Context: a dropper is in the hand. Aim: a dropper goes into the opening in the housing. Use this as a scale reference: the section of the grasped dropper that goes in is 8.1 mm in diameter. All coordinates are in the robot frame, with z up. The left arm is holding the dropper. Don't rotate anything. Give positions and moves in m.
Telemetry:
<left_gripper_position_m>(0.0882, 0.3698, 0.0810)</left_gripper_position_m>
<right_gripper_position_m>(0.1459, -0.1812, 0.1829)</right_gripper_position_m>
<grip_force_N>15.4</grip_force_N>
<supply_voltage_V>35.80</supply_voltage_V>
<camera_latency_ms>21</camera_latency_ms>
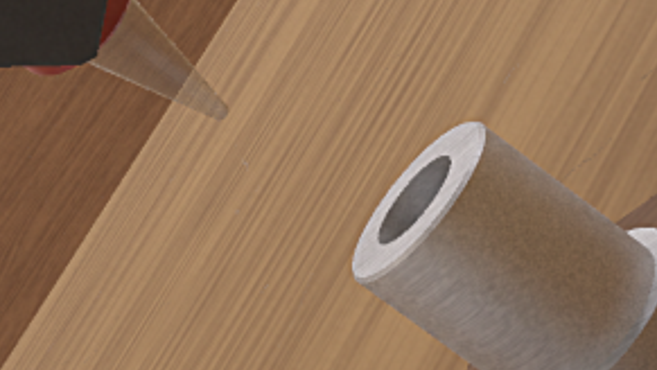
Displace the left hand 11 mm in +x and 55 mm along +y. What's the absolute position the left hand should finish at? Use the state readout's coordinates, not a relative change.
(0.0992, 0.4248, 0.0810)
